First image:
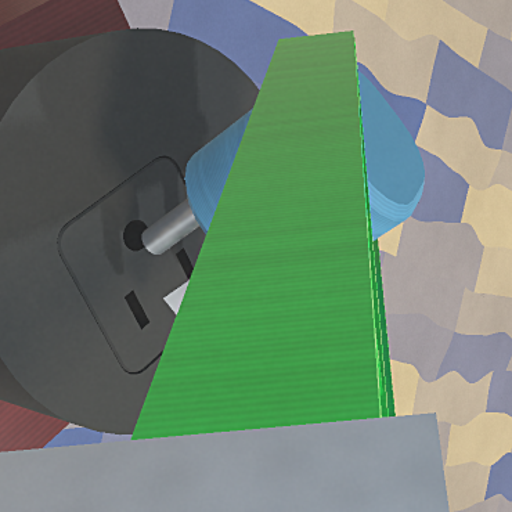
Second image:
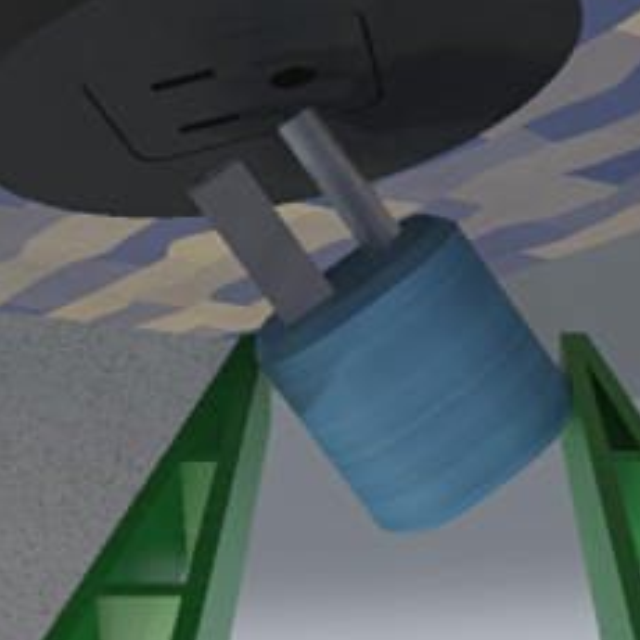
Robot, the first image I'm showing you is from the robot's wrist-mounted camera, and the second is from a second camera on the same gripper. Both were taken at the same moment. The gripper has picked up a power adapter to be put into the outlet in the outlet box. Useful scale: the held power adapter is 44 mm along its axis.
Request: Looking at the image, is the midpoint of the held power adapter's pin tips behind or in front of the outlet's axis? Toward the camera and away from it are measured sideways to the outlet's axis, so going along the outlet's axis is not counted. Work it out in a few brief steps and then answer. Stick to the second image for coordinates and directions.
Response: The second image: tip at (248, 144), outlet at (241, 91)
The first image: tip at (173, 271), outlet at (150, 263)
Let g be the gap along the axis, d the offset away from the second image's camera, and s the offset to the right in the second image
s ≈ -0.5 mm
In the second image it looks 5.7 mm out along the axis: 0.91 g + 0.41 d = 5.7
In the first image it looks 0.8 mm across the axis (down is positive): -0.56 d - 0.83 s = 0.8
Solving: g = 6.6 mm, d = -0.7 mm
So: In front

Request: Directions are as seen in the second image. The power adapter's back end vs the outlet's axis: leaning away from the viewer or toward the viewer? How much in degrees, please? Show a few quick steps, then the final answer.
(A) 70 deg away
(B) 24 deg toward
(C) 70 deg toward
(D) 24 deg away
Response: If it were straight, the power adapter would be seen about 68° from end-on
It's seen about 92° from end-on
Its back end leans 92 - 68 = 24° away from the viewer, so its tip points toward the viewer
So: D

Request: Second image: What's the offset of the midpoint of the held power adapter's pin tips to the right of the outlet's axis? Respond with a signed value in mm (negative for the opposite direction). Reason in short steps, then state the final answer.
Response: Tip at (248, 144), outlet at (241, 91)
Gap along the axis ≈ 6.6 mm
Pushed straight in, it lands at (236, 89)
Its miss has a component of 4.8 px to the left
Scale that way ≈ 9.13 px/mm
Offset = 4.8 / 9.13 = 0.5 mm
So: -0.5

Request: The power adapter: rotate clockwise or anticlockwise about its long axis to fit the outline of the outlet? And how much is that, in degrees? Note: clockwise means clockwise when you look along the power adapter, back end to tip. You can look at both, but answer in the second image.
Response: 4 deg anticlockwise

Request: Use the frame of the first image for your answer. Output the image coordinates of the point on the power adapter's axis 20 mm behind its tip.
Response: (257, 211)

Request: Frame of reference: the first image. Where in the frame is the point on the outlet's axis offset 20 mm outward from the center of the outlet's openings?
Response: (228, 272)

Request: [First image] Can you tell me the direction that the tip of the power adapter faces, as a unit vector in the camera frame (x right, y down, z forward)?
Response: [-0.74, 0.52, 0.43]

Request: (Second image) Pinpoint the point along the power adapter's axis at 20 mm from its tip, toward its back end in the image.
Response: (355, 292)

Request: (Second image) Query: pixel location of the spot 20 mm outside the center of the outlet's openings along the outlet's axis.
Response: (279, 260)

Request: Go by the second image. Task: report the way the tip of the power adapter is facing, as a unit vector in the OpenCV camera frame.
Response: [-0.57, -0.80, -0.18]

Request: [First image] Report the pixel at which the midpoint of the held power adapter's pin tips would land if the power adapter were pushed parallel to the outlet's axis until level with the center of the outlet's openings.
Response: (149, 268)
